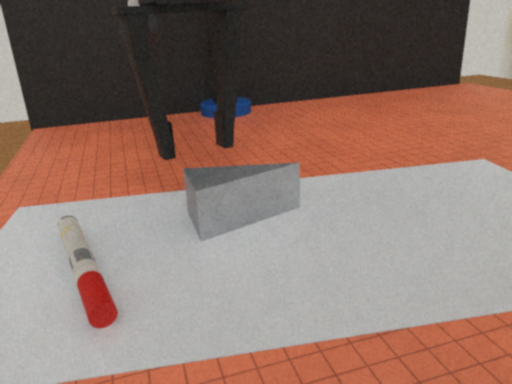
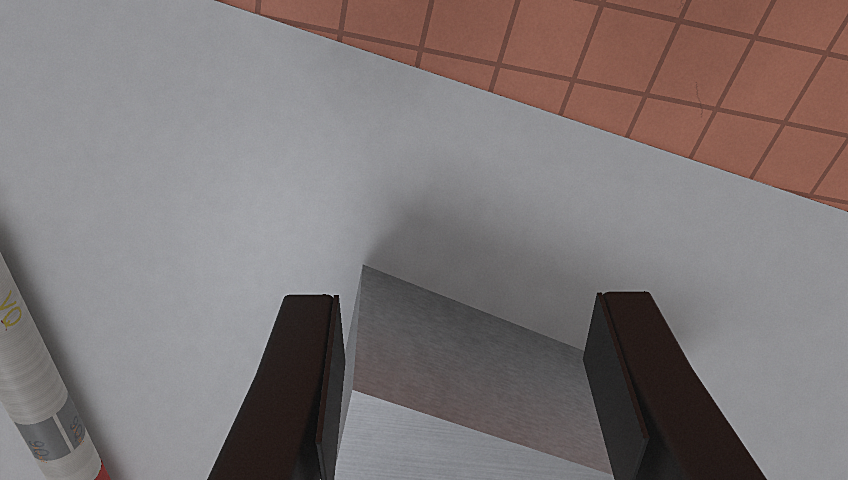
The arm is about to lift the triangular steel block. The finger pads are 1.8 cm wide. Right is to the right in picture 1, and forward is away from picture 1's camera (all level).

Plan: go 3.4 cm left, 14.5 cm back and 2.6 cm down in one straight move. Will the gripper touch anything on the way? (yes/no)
yes
